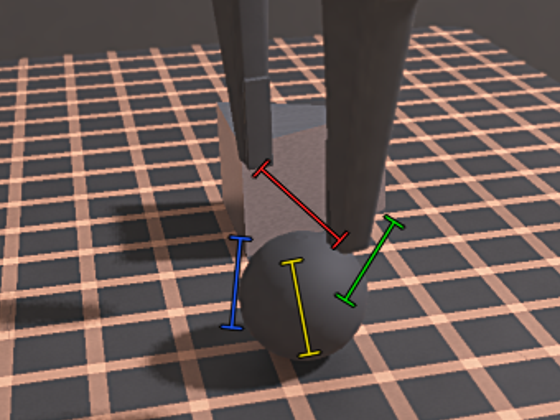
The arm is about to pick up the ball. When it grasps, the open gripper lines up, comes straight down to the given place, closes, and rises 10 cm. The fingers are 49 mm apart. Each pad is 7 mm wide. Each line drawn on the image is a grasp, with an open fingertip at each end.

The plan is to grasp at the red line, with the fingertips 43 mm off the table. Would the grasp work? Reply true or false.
false
